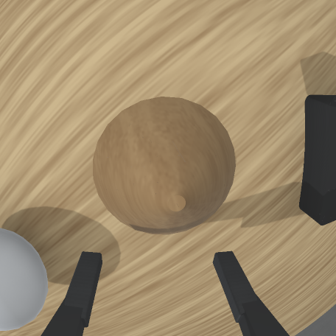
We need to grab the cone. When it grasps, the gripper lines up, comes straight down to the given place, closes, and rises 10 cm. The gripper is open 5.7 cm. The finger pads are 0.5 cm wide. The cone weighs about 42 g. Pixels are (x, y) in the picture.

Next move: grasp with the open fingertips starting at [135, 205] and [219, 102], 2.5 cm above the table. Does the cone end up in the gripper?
No.
